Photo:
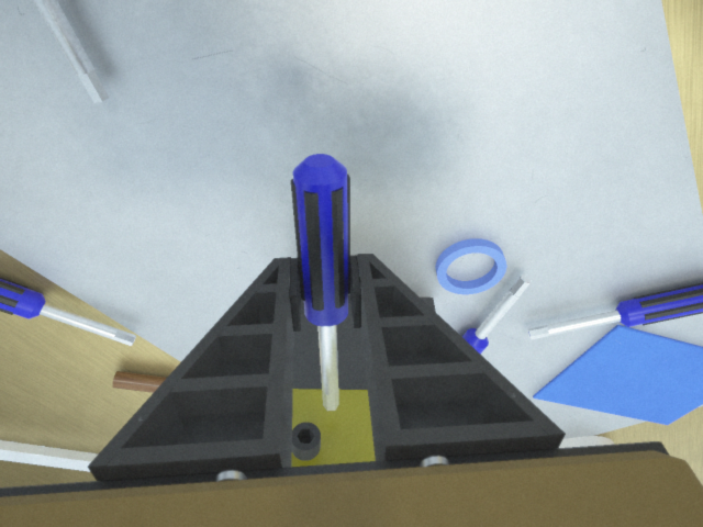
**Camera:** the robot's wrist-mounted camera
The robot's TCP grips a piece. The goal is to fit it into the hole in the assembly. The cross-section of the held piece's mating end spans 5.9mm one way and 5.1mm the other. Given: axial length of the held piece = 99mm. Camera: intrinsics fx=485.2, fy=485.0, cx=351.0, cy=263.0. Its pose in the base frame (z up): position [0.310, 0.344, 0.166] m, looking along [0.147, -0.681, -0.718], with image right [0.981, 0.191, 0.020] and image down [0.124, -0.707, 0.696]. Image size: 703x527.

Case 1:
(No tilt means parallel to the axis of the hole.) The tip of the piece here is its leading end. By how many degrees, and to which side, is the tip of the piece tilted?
3° to the right
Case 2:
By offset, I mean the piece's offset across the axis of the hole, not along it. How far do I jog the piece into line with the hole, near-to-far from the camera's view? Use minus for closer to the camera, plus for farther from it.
-11.6 mm
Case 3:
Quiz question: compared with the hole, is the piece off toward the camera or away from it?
Away from it
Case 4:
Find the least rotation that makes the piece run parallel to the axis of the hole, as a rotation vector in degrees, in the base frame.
[5, 1, -3]
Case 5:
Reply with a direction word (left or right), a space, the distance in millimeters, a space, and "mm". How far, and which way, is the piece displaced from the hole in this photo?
right 8.9 mm
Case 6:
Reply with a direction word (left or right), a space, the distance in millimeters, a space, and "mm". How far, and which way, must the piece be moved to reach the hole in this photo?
left 8.9 mm
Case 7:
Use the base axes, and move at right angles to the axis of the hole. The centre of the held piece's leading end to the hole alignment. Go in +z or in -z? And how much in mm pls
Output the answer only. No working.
+z, 11.7 mm
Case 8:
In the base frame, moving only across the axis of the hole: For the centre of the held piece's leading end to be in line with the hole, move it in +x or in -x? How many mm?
-x, 8.6 mm
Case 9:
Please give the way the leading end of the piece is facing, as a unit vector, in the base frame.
[0.19, -0.98, 0.09]
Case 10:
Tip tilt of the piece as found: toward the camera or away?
As found, the tip is tilted 5° toward the camera.
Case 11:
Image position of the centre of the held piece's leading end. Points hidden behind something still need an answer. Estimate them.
[331, 405]
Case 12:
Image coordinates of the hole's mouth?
[305, 435]
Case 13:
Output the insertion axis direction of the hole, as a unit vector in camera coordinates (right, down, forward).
[-0.06, 0.72, 0.69]
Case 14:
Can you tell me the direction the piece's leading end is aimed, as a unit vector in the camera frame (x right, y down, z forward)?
[0.00, 0.78, 0.63]
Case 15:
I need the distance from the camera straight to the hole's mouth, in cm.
18.1 cm
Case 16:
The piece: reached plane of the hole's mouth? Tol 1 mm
Yes
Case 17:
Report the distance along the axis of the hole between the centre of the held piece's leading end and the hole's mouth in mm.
0.4 mm
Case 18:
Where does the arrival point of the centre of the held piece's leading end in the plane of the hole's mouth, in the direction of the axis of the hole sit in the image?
[331, 405]
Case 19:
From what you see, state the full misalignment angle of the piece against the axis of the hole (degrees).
6°
